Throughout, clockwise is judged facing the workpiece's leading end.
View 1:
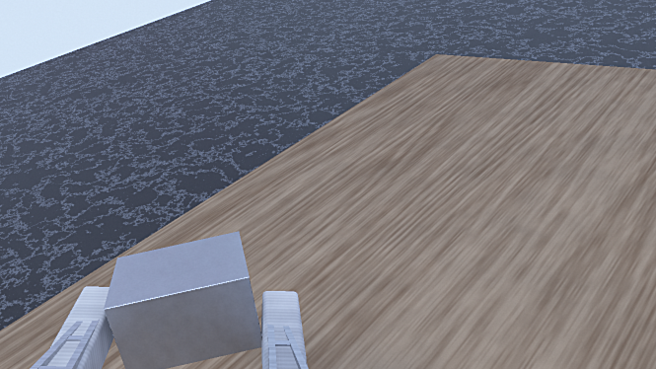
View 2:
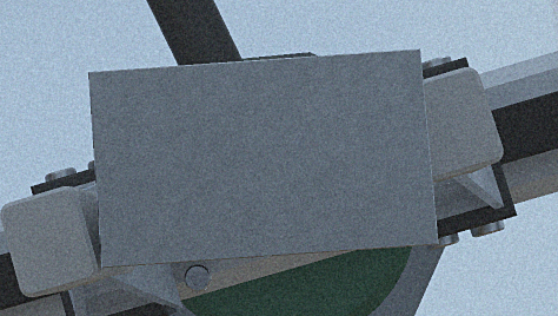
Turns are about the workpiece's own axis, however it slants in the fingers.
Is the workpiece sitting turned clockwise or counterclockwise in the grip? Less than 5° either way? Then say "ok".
clockwise
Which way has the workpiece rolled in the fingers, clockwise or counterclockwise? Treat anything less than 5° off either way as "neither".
clockwise
